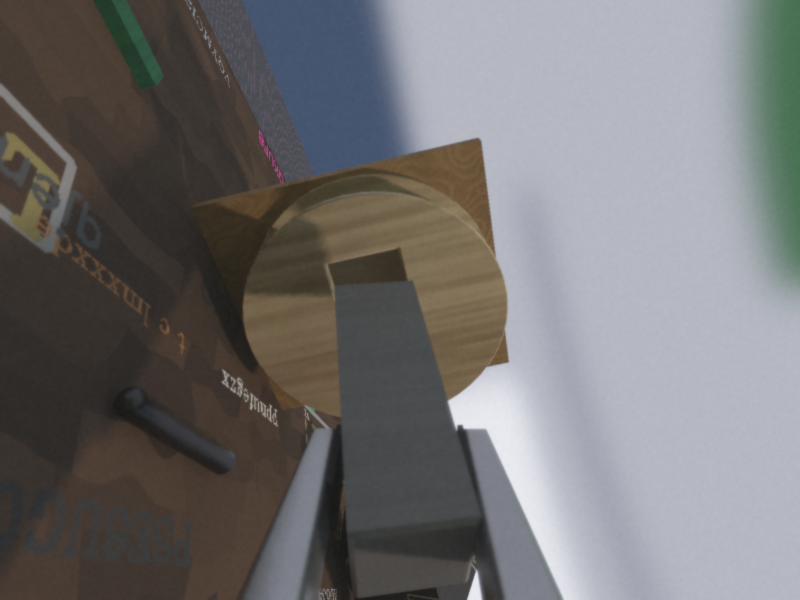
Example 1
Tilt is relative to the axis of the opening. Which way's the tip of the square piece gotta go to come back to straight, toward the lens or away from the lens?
Away

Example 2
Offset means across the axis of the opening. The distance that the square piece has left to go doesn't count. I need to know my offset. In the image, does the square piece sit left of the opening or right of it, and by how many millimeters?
Right of it, 1 mm

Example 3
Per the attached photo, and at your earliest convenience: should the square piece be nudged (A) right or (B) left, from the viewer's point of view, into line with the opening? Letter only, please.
B

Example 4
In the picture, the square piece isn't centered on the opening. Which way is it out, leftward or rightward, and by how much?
Rightward, 1 mm

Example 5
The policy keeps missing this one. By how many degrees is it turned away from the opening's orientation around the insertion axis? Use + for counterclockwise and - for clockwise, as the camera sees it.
-12.3°

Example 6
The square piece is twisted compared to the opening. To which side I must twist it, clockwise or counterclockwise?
Counterclockwise

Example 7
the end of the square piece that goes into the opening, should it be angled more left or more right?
right

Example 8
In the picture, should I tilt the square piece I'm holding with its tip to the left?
No

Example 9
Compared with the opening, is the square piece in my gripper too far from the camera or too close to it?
It's too far from the camera.

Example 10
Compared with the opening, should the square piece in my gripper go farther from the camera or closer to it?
It should go closer to the camera.
